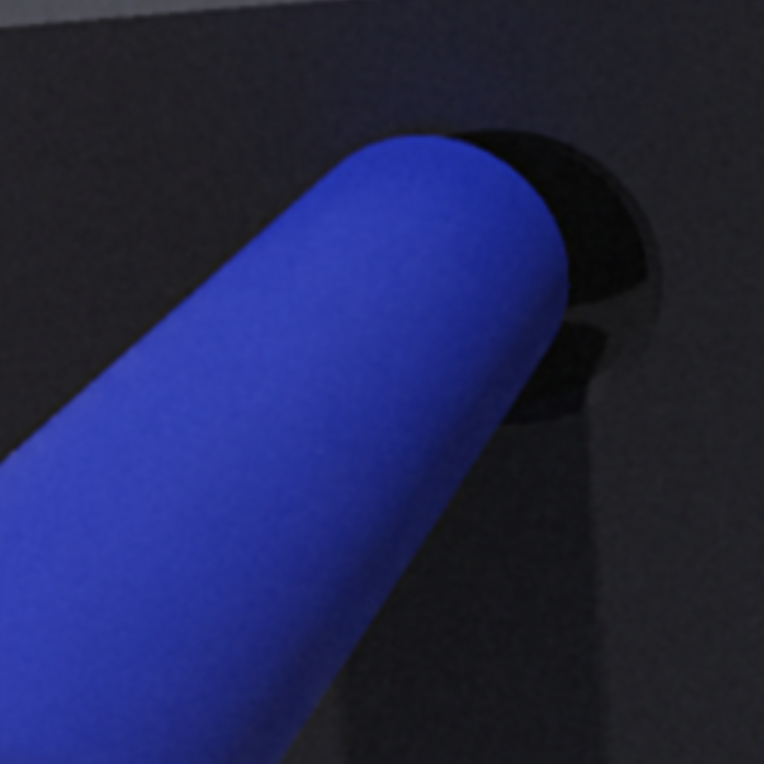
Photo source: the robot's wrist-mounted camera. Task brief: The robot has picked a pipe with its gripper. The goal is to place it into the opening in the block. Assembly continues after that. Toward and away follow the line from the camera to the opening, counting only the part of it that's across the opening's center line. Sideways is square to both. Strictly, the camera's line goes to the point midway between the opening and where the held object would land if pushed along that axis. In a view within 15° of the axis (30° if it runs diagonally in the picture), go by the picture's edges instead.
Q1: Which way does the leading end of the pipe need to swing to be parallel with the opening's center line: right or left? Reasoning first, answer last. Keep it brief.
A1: Leading end at (433,269)
30 mm back along its center line: (136,615)
If it were straight, that would be at (262,610)
The difference has a component of 114.9 px left
At about 34.73 px/mm, that's 114.9 / 34.73 = 3.3 mm
Its tail end leans asin(3.3 / 30) = 6° that way, so its leading end points right
Answer: Left

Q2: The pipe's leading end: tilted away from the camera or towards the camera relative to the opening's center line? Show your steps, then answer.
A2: Leading end at (433,269)
30 mm back along its center line: (136,615)
If it were straight, that would be at (262,610)
The difference has a component of 56.9 px away from the camera
At about 30.04 px/mm, that's 56.9 / 30.04 = 1.9 mm
Its tail end leans asin(1.9 / 30) = 4° that way, so its leading end points towards the camera
Answer: Towards

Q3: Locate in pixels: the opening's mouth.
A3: (505,280)

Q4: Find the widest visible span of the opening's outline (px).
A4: 283 px

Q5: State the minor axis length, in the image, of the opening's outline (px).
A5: 261 px

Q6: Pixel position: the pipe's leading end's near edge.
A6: (483,151)

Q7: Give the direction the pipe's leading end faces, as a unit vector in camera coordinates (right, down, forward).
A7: [0.13, -0.32, 0.94]

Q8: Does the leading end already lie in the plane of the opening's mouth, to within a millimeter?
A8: Yes

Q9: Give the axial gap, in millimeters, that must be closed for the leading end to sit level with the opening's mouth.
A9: 0.9 mm

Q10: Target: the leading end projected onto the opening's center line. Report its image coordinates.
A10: (503,287)

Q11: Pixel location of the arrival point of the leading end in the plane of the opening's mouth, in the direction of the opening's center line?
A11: (436,262)
